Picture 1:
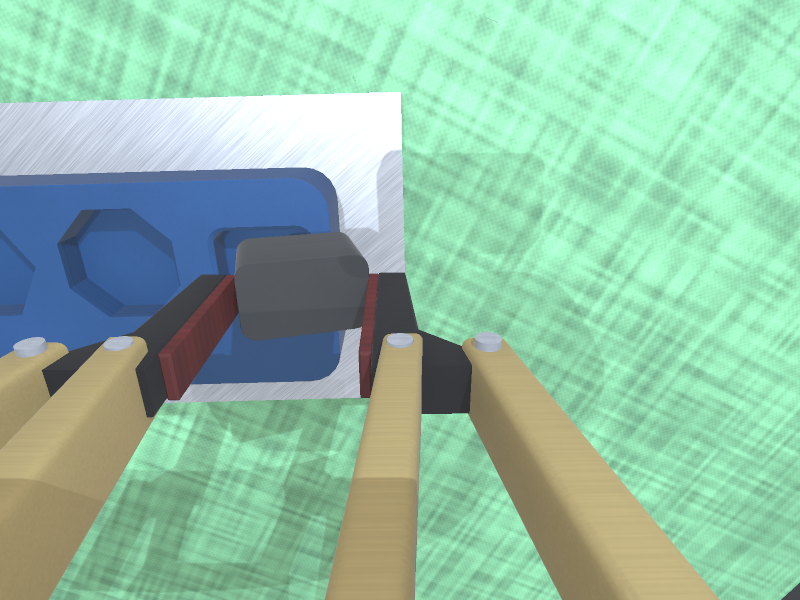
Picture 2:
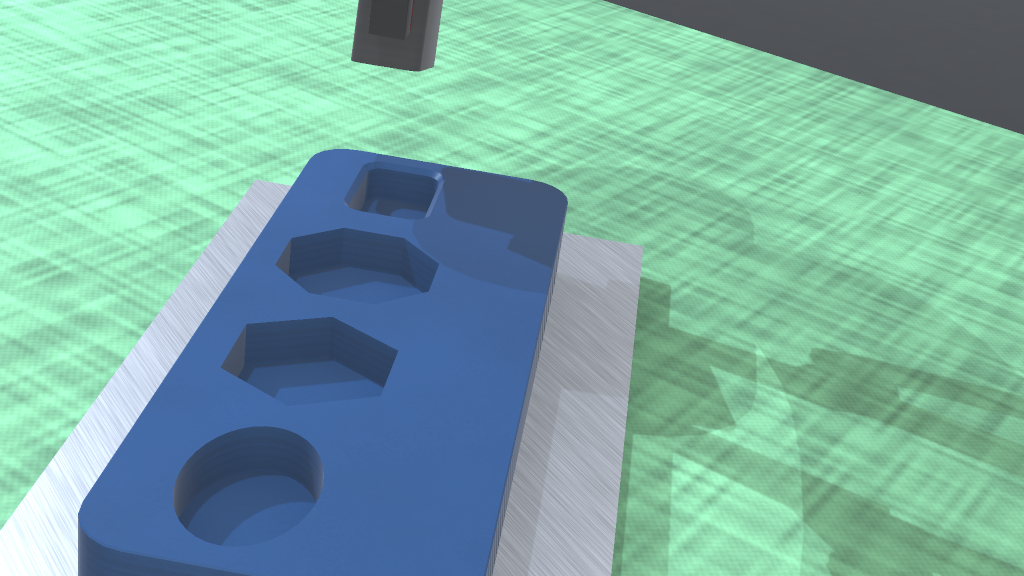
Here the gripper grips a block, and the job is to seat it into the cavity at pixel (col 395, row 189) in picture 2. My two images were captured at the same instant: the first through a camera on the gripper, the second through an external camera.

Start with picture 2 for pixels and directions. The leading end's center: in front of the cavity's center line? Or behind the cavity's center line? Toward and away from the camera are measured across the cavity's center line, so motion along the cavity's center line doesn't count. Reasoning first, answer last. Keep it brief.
Picture 2: leading end at (393, 63), cavity at (395, 189)
Picture 1: leading end at (297, 268), cavity at (263, 261)
Let g be the gap along the axis, d the offset away from picture 2's camera, and s the offset to the right in picture 2
s ≈ -4.1 mm
In picture 2 it looks 34.5 mm out along the axis: 0.91 g + 0.4 d = 34.5
In picture 1 it looks -3.9 mm out along the axis: 0.39 g - 0.71 d + 0.59 s = -3.9
Solving: g = 29.8 mm, d = 18.5 mm
Final answer: behind

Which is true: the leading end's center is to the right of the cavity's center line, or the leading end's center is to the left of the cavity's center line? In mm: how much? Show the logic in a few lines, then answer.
Leading end at (393, 63), cavity at (395, 189)
Gap along the axis ≈ 29.7 mm
Pushed straight in, it lands at (383, 162)
Its miss has a component of 14.7 px to the left
Scale that way ≈ 3.57 px/mm
Offset = 14.7 / 3.57 = 4.1 mm
Final answer: left, 4.1 mm

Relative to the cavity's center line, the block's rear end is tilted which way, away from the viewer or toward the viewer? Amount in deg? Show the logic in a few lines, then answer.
If it were straight, the block would be seen about 71° from end-on
It's seen about 86° from end-on
Its rear end leans 86 - 71 = 15° away from the viewer, so its leading end points toward the viewer
Final answer: away, 15°

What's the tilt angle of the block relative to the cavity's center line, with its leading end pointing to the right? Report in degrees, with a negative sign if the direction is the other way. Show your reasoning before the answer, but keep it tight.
Leading end at (393, 63)
10 mm back along its center line: (398, 27)
If it were straight, that would be at (396, 29)
The difference has a component of 1.2 px to the right
At about 3.64 px/mm, that's 1.2 / 3.64 = 0.3 mm
Its rear end leans asin(0.3 / 10) = 2° that way, so its leading end points to the left
Final answer: -2

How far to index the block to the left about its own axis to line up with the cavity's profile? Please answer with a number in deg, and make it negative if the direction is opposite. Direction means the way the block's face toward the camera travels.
-1

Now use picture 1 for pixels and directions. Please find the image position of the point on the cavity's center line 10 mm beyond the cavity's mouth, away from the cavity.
(255, 270)

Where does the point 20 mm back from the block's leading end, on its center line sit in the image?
(304, 293)

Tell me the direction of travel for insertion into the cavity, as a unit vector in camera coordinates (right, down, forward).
[-0.01, -0.38, 0.93]

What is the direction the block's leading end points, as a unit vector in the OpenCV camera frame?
[-0.27, -0.35, 0.90]

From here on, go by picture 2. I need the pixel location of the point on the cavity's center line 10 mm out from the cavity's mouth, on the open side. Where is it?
(399, 156)

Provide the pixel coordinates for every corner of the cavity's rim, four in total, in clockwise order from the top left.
(370, 161), (442, 173), (422, 219), (345, 206)

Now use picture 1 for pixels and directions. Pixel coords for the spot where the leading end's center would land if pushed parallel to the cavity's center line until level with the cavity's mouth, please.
(313, 240)
